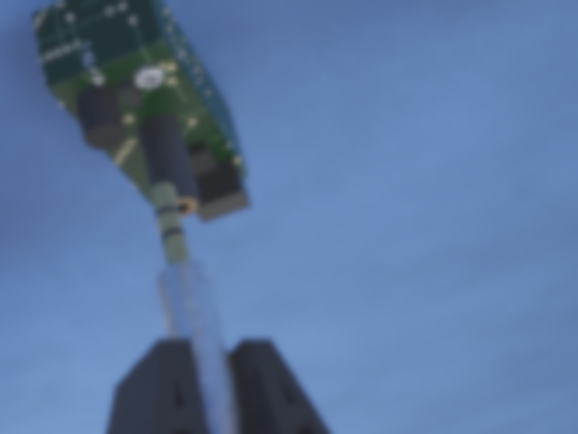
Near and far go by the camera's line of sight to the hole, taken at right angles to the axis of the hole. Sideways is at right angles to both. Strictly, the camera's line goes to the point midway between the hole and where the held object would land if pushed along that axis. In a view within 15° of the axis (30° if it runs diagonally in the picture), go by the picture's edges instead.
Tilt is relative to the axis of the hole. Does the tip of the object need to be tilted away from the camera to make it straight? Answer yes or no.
no

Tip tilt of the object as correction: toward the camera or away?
As correction, the tip should be tilted 3° toward the camera.

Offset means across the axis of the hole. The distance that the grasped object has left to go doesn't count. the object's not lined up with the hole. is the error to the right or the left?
to the left

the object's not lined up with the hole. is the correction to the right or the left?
to the right

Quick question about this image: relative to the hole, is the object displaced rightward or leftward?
It's displaced leftward.

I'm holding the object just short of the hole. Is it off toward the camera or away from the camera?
It's off toward the camera.

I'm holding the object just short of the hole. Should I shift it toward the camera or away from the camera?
I should shift it away from the camera.

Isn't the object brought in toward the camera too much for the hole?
Yes
